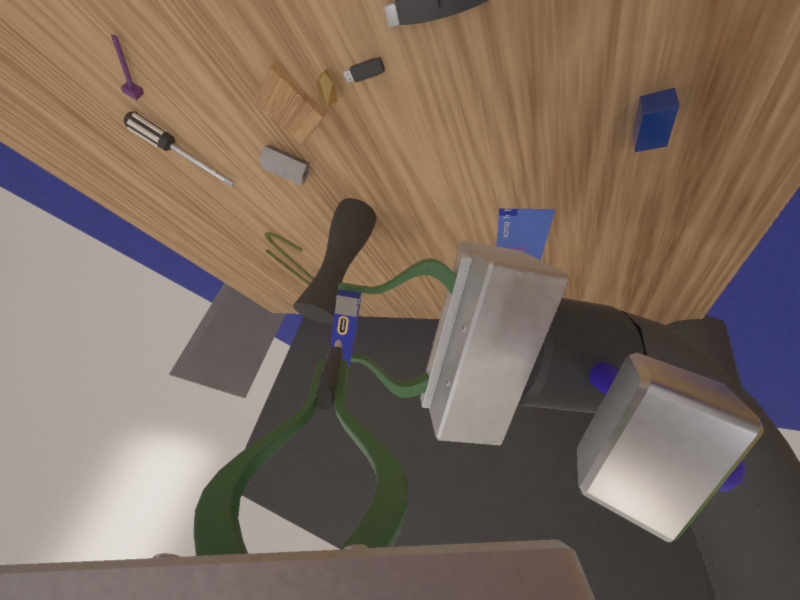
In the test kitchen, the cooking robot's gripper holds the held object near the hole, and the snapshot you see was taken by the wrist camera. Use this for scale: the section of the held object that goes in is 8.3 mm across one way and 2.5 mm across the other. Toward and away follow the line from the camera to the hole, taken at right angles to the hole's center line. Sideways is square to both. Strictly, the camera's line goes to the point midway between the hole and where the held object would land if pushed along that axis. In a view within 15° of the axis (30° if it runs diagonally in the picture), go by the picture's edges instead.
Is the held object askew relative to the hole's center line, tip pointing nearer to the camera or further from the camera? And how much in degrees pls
1° nearer
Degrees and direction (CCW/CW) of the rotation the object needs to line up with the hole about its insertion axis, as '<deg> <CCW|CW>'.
9 CW
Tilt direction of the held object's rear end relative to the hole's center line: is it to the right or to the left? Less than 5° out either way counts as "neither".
neither
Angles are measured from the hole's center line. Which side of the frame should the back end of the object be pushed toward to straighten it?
Left
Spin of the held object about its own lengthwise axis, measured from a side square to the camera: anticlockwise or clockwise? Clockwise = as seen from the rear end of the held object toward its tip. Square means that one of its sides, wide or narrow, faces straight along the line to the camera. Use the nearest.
anticlockwise
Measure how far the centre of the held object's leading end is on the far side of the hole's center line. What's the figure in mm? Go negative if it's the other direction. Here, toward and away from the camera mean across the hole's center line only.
-3.1
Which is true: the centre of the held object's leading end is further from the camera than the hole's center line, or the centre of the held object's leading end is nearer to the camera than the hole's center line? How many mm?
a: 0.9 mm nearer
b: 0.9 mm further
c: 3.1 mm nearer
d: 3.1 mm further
c
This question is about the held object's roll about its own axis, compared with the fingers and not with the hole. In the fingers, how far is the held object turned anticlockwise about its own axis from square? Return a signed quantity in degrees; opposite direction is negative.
-3
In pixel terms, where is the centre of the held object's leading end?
(339, 347)
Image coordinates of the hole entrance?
(342, 325)
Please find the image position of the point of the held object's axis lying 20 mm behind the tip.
(331, 375)
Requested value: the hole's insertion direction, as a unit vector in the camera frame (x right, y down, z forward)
[-0.01, -0.36, 0.93]
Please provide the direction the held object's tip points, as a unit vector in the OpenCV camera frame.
[-0.03, -0.39, 0.92]
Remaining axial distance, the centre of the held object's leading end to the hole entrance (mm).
27.0 mm
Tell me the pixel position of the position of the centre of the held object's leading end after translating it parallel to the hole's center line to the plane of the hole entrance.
(348, 321)
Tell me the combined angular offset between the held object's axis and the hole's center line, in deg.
2
